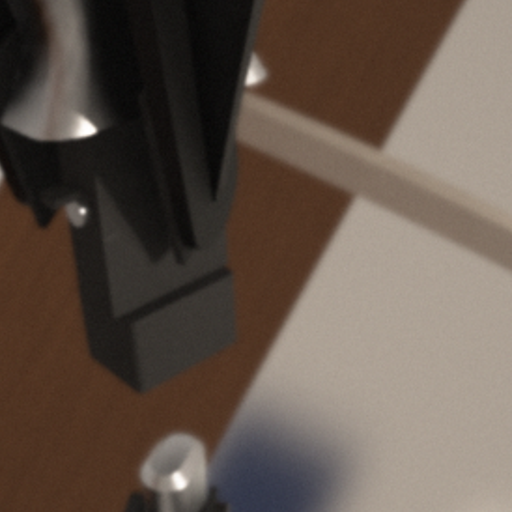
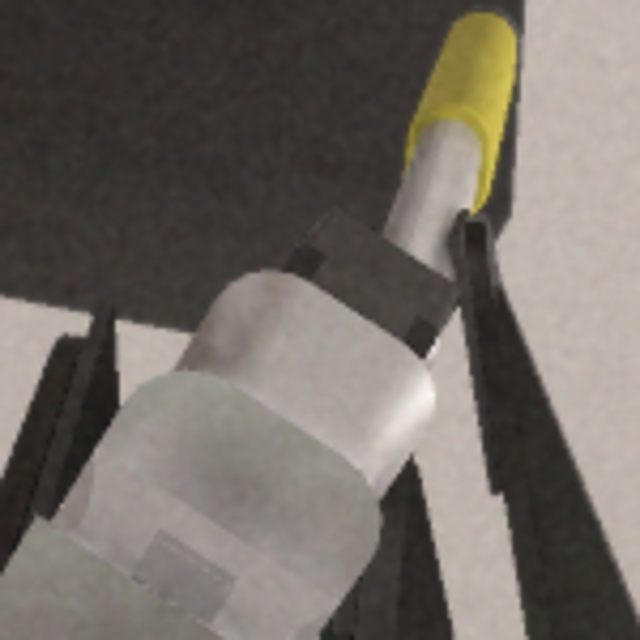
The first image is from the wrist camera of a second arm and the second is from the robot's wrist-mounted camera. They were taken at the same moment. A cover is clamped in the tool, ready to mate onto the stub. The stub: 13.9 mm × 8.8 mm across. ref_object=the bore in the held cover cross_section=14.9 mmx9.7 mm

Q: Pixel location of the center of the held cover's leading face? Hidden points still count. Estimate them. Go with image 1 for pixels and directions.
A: [162, 348]
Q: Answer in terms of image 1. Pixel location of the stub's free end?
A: [172, 454]
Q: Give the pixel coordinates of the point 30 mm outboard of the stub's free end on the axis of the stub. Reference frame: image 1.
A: [163, 310]
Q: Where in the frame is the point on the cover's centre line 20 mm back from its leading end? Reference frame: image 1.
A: [150, 238]
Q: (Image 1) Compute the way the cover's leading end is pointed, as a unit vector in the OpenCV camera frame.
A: [-0.01, 0.81, 0.58]
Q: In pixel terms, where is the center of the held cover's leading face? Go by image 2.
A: [344, 327]
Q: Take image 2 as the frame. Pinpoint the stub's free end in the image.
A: [396, 329]
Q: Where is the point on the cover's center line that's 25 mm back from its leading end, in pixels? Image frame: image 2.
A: [283, 421]
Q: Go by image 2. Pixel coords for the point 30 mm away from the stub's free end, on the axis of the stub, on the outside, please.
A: [360, 446]
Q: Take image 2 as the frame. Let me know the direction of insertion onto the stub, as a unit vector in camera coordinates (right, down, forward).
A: [0.06, -0.18, 0.98]
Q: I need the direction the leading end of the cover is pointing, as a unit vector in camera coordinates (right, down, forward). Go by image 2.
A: [0.13, -0.14, 0.98]
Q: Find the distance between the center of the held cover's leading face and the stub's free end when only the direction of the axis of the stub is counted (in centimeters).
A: 1.70
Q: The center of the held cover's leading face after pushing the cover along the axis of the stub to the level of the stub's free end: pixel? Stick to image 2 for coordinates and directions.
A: [366, 270]
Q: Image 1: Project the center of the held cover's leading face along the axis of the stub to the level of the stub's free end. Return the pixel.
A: [168, 424]
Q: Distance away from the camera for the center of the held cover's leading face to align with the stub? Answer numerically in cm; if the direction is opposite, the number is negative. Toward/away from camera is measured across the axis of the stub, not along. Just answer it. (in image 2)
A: 0.52
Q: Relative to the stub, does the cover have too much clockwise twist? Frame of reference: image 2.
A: Yes.
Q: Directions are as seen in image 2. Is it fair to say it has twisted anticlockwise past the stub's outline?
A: No
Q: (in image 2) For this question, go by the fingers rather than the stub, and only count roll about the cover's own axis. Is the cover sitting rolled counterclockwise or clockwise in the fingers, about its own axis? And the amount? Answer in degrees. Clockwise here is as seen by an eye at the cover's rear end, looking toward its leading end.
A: 27° clockwise
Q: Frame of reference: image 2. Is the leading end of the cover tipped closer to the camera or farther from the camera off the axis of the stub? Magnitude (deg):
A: 1° farther
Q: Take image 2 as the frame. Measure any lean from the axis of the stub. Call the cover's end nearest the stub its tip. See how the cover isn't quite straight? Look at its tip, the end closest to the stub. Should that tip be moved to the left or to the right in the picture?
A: Left
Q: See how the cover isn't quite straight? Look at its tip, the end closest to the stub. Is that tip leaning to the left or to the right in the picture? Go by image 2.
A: Right
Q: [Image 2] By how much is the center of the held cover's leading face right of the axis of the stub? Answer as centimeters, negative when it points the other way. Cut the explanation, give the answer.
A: -0.51
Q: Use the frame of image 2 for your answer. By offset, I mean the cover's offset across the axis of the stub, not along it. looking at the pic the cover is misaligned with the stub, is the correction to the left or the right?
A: to the right
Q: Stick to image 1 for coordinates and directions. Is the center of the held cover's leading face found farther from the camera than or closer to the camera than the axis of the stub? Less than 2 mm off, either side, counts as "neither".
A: farther
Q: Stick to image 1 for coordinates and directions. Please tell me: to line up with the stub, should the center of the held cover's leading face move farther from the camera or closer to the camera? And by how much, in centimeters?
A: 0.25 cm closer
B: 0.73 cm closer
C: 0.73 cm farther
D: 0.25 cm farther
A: B
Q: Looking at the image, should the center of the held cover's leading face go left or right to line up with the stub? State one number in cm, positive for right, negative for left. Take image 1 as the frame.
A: 0.04
